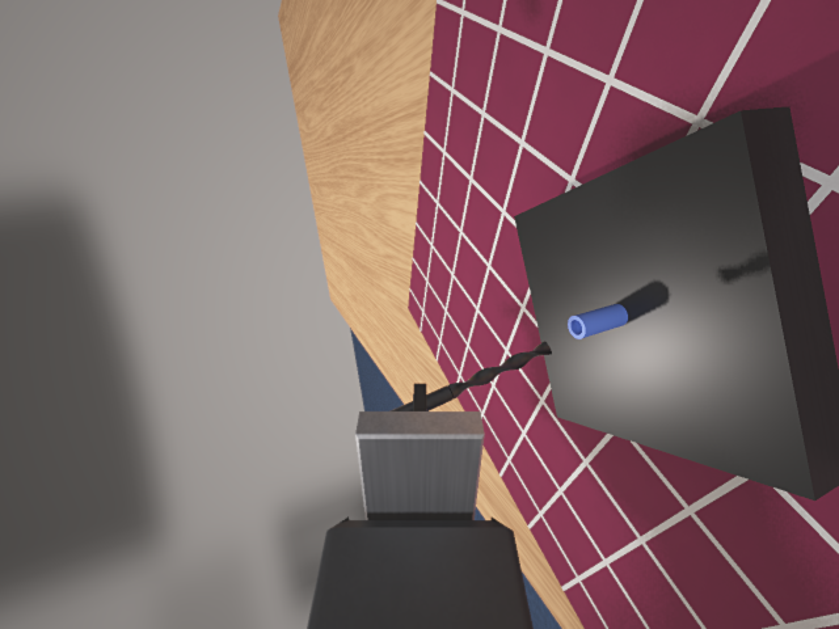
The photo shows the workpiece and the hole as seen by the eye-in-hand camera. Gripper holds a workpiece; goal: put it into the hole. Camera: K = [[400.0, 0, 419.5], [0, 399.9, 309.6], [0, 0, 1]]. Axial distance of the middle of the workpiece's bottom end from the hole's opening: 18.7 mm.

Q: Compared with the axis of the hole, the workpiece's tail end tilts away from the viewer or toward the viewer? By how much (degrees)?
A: away, 9 deg
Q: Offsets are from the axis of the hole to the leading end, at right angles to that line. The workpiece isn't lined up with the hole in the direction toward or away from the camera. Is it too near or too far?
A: Too near
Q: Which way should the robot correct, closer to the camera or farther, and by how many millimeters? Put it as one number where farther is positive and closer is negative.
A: +5 mm
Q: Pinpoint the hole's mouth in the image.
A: x=576, y=327
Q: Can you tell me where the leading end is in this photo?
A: x=548, y=347
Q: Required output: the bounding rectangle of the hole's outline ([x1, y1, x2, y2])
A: [570, 319, 582, 335]
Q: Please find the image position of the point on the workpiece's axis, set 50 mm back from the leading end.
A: x=421, y=405
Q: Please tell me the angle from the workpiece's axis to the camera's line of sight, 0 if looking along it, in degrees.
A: 64 deg
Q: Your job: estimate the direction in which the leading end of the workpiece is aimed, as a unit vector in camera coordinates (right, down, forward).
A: [0.91, -0.37, 0.20]
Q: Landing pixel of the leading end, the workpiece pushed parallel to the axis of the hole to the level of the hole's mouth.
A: x=588, y=334
